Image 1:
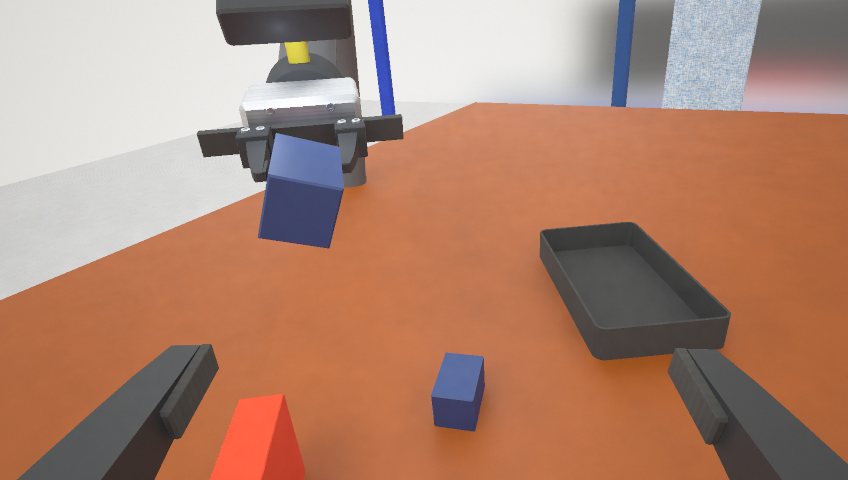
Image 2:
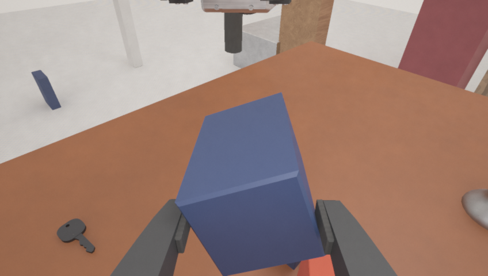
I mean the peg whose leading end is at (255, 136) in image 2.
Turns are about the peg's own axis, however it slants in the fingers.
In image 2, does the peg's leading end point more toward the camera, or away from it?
Away
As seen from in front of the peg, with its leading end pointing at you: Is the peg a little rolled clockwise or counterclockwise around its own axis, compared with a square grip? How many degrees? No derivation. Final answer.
Clockwise, 19 degrees
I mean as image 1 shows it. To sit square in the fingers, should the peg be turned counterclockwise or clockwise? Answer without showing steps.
Counterclockwise
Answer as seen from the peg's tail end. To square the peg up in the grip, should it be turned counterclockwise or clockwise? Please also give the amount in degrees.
Clockwise, 19 degrees
